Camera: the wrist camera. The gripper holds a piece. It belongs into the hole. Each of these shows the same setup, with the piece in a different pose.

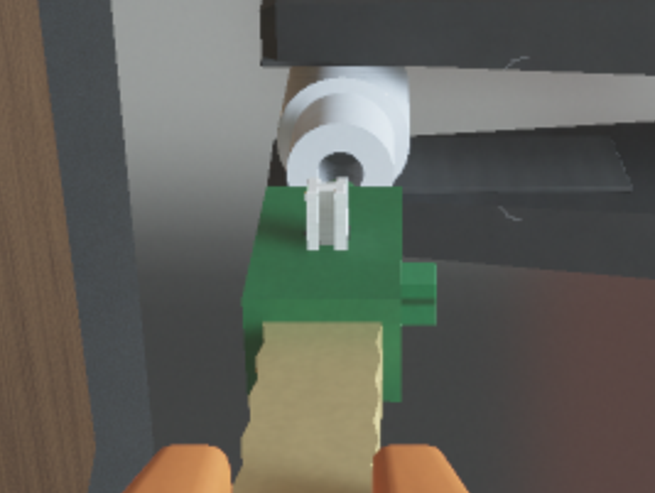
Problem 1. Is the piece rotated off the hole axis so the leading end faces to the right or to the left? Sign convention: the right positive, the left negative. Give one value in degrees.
0
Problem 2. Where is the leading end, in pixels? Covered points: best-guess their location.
[338, 198]

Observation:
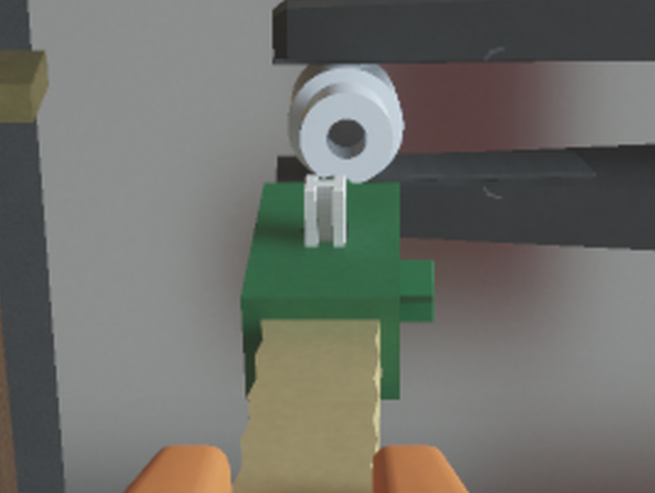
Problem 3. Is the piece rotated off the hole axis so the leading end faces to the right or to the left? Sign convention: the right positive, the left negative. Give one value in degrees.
3
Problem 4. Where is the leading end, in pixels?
[336, 194]

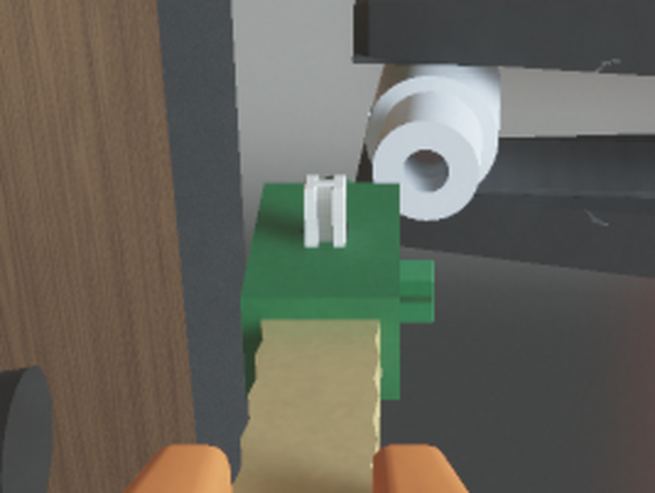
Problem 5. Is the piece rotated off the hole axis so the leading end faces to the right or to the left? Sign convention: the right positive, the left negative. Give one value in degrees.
-5
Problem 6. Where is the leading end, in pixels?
[336, 194]
